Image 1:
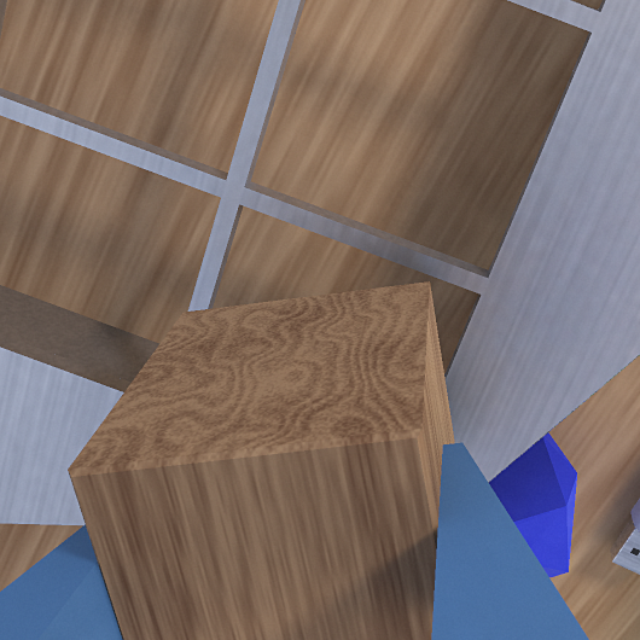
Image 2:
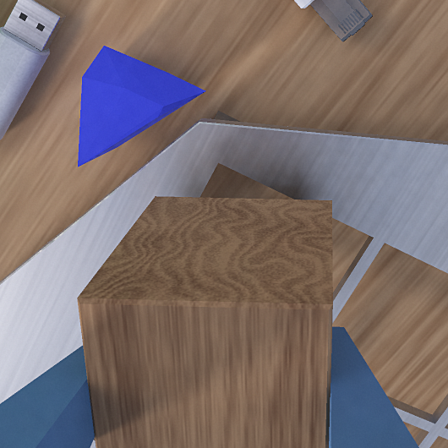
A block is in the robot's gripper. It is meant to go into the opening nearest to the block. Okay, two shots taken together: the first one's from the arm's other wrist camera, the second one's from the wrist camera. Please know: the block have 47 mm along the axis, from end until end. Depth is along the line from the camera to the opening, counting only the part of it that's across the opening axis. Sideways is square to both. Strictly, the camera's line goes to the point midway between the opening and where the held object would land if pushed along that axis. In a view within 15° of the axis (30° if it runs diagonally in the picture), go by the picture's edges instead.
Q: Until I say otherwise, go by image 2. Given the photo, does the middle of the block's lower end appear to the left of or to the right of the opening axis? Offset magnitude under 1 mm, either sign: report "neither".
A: left
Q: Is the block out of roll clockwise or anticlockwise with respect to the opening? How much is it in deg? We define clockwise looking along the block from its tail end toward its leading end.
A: anticlockwise, 28°
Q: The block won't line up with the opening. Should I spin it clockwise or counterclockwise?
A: Spin it 28° clockwise.
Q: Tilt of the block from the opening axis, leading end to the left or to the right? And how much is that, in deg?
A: right, 4°
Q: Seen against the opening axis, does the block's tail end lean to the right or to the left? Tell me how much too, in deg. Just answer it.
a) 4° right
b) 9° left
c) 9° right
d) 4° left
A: d
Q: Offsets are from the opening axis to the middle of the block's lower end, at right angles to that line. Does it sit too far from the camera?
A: No.
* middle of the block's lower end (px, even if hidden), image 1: [328, 403]
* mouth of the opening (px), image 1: [322, 355]
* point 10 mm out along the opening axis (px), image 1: [310, 381]
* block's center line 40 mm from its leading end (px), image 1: [287, 558]
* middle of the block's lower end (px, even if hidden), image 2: [245, 274]
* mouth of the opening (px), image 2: [257, 270]
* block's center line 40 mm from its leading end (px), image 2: [216, 380]
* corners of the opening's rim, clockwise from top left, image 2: [218, 162], [373, 237], [292, 364], [143, 303]
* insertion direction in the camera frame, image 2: [-0.06, -0.29, 0.96]
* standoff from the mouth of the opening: 10 mm
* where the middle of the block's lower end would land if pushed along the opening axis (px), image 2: [248, 255]
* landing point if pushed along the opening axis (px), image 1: [339, 376]
